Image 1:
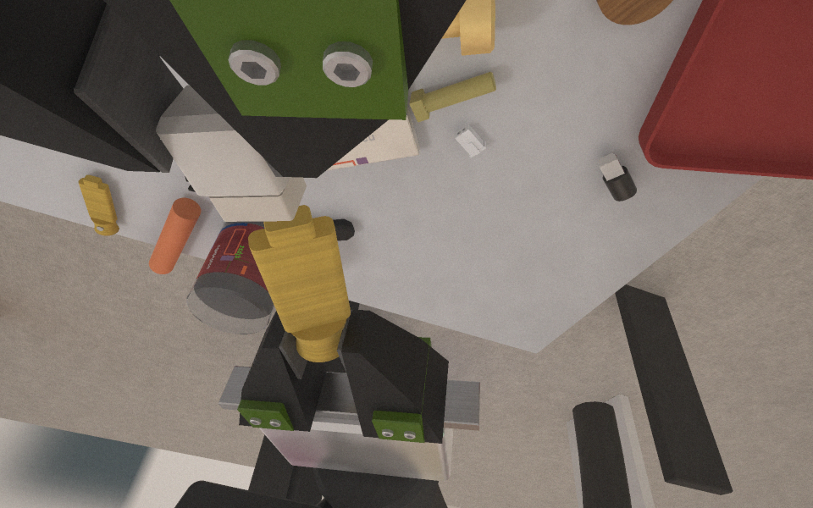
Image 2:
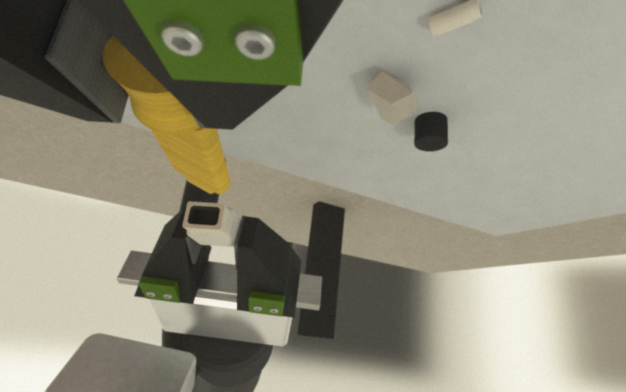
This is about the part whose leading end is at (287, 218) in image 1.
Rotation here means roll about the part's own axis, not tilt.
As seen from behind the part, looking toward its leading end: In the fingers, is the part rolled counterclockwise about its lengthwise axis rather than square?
no
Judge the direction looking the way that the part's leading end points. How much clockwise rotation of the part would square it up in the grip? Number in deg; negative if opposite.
-24
